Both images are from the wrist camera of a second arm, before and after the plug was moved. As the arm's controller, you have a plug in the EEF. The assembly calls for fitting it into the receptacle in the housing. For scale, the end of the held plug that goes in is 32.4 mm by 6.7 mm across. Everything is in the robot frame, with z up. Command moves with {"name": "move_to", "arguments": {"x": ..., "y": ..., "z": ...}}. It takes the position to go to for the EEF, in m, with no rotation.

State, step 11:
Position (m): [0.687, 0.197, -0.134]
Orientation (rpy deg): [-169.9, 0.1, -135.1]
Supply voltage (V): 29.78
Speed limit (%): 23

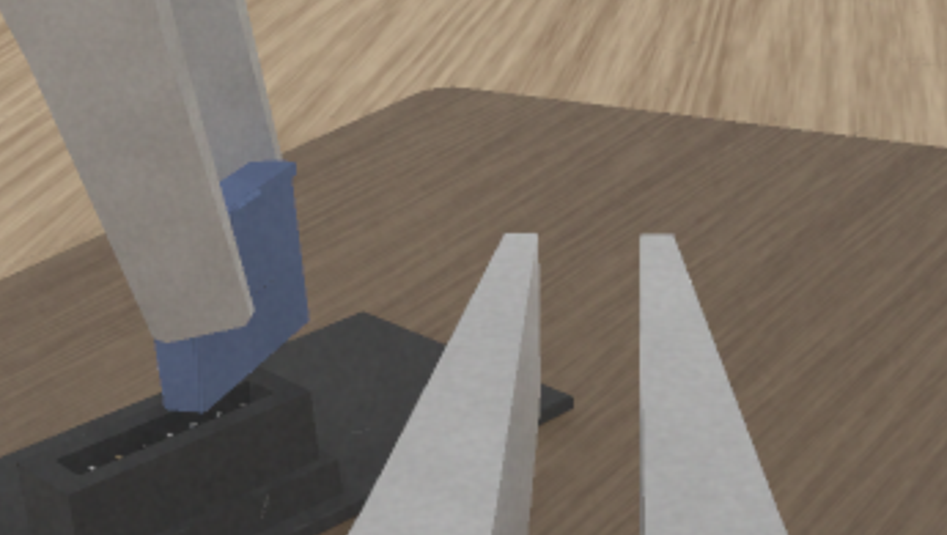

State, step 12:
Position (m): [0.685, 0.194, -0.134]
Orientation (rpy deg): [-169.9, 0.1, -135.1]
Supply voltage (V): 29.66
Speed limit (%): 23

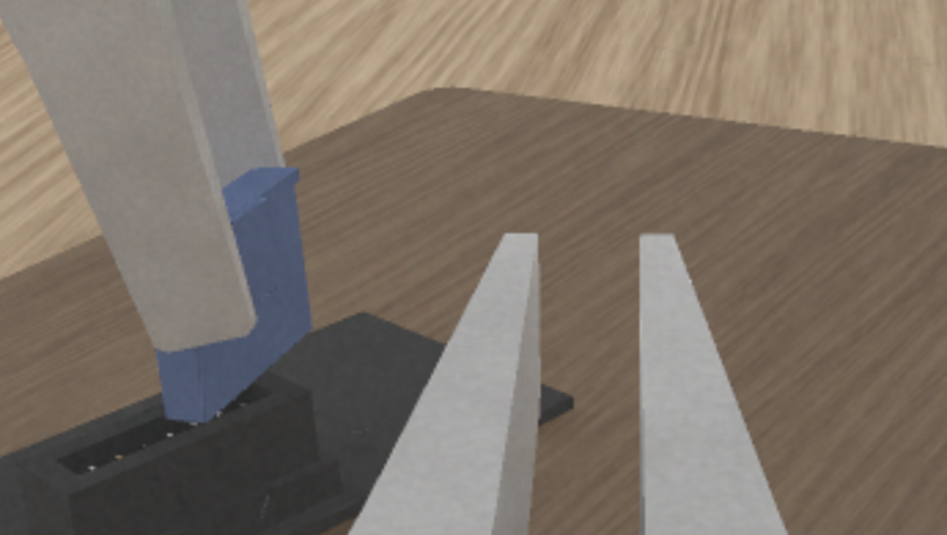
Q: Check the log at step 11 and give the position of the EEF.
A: [0.687, 0.197, -0.134]
